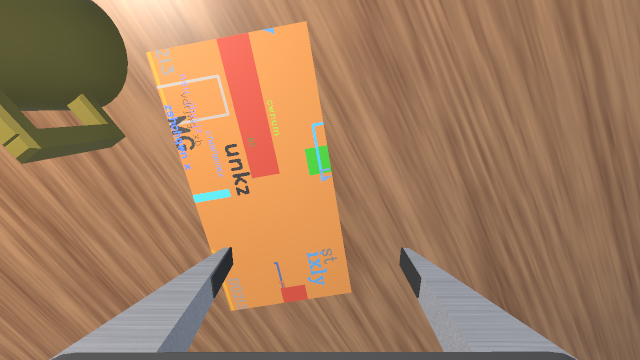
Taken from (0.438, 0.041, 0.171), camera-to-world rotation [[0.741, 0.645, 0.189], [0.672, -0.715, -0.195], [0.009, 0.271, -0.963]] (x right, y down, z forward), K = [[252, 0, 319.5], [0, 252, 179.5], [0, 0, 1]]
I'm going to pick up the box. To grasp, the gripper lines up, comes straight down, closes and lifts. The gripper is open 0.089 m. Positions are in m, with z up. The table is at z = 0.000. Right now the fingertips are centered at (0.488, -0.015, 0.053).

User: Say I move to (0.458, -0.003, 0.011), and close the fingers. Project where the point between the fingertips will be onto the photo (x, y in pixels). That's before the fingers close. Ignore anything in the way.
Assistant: (295, 181)

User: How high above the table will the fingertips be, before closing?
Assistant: 0.011 m

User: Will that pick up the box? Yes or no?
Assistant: No

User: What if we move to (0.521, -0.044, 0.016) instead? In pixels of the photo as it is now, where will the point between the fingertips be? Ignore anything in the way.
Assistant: (324, 280)

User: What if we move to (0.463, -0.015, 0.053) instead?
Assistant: (280, 227)

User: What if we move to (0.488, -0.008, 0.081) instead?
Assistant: (327, 282)

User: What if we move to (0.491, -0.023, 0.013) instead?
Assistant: (312, 233)

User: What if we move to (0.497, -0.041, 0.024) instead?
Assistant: (301, 265)

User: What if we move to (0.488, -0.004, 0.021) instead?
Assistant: (327, 217)

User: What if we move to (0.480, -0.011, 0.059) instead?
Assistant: (310, 247)
